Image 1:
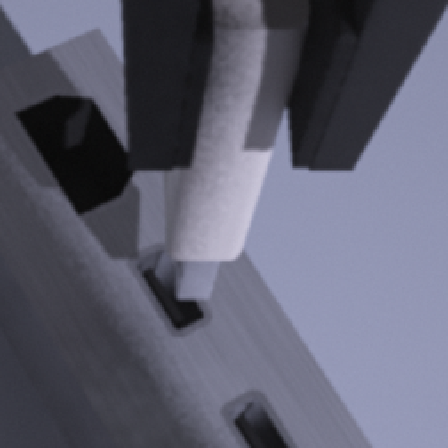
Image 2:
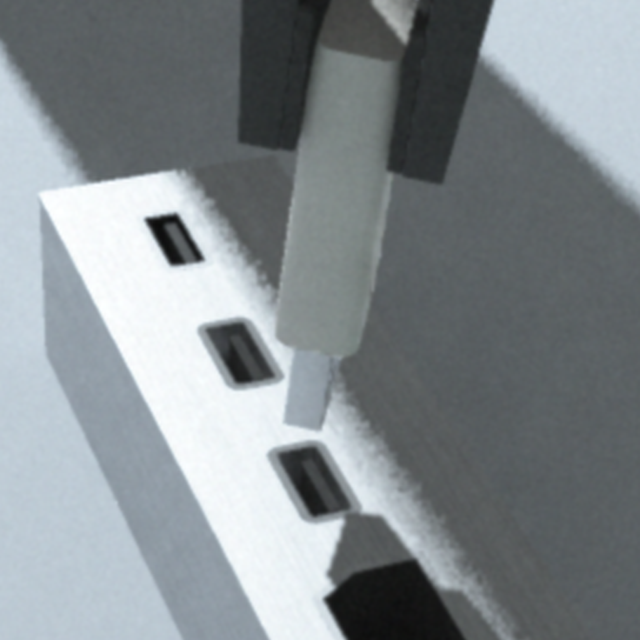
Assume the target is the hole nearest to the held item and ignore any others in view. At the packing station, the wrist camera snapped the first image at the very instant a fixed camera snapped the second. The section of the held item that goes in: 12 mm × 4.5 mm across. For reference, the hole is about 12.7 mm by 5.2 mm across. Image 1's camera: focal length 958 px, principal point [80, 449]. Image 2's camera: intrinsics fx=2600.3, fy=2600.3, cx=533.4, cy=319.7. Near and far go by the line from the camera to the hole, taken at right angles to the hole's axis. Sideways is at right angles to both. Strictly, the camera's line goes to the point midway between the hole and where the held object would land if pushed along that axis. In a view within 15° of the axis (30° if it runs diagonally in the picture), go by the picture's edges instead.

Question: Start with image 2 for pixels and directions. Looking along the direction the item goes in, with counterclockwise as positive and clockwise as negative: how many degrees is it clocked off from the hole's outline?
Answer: -30°
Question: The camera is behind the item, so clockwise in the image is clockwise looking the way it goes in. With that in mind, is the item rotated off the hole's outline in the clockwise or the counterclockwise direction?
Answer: It's rotated off in the clockwise direction.
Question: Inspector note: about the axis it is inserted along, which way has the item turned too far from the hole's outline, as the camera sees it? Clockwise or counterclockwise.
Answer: clockwise
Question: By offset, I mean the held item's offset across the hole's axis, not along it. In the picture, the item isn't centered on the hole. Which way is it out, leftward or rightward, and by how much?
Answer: Leftward, 0.6 mm
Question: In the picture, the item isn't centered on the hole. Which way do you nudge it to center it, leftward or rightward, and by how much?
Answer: Rightward, 0.6 mm
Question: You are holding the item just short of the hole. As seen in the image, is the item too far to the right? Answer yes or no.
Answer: No
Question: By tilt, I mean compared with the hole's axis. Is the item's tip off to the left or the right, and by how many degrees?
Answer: The left, 5°
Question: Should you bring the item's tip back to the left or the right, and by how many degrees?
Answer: The right, 5°
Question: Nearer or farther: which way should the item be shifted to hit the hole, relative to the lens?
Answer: Nearer
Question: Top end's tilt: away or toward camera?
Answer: toward
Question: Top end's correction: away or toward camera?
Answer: away
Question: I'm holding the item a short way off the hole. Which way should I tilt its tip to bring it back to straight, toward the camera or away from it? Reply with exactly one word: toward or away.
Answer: toward
